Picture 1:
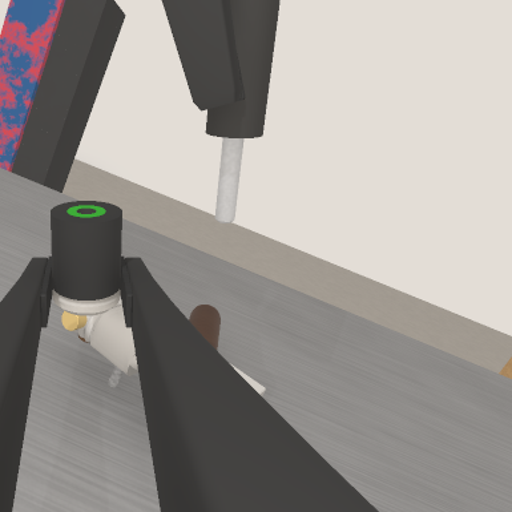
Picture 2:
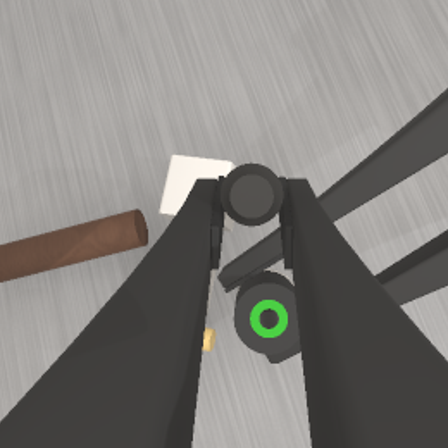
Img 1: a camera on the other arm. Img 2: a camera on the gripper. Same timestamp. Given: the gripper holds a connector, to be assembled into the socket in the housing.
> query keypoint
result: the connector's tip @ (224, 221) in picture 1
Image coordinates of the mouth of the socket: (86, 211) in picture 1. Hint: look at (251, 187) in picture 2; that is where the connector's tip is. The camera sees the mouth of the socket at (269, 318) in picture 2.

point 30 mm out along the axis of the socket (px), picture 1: (86, 76)
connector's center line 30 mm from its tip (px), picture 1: (240, 68)
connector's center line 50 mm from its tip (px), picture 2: (251, 196)
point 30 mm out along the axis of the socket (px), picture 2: (273, 355)
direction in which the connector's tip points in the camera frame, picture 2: [0.02, 0.05, 1.00]
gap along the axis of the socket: 2.1 mm
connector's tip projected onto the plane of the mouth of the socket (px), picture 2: (251, 187)
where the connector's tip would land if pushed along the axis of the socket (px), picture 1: (223, 231)

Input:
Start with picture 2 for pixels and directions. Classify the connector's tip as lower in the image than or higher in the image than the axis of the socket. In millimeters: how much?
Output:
higher, 31.2 mm

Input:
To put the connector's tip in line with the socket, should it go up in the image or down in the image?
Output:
down

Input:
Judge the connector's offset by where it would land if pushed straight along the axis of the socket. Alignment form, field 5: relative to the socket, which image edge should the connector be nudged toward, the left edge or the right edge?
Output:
Right edge

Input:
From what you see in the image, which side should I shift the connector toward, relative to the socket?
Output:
The right

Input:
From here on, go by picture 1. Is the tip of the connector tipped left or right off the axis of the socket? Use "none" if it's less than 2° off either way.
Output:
none

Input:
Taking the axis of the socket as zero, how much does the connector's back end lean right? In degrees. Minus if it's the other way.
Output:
0.0
